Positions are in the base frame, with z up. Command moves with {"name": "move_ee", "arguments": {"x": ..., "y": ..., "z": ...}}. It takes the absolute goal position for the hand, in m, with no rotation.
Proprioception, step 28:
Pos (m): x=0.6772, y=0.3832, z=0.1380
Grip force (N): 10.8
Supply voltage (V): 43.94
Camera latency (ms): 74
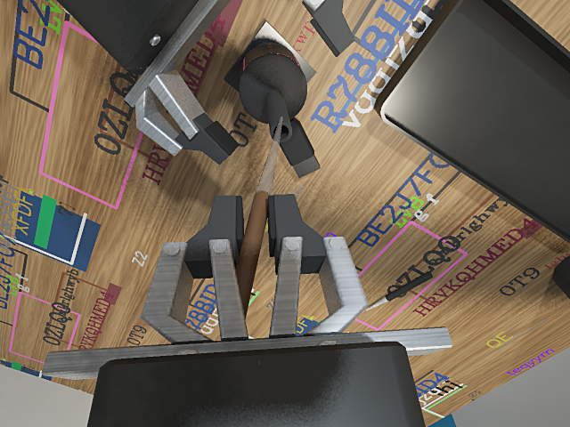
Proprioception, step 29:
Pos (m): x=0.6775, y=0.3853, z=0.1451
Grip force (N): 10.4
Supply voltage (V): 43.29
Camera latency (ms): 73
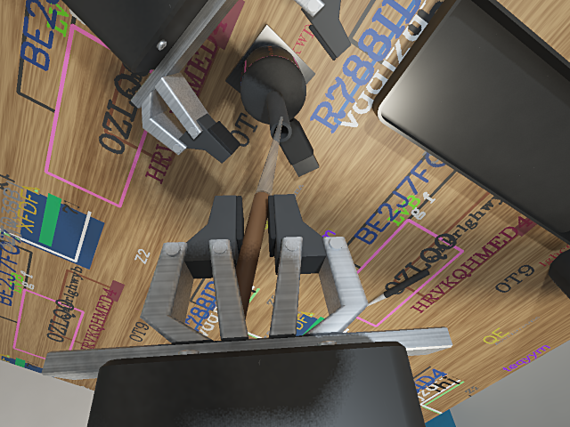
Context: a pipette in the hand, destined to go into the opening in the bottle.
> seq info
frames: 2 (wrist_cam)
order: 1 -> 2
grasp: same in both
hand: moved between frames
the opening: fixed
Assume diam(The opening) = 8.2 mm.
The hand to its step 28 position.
{"name": "move_ee", "arguments": {"x": 0.6772, "y": 0.3832, "z": 0.1380}}

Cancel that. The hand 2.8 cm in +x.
{"name": "move_ee", "arguments": {"x": 0.7055, "y": 0.3853, "z": 0.1451}}
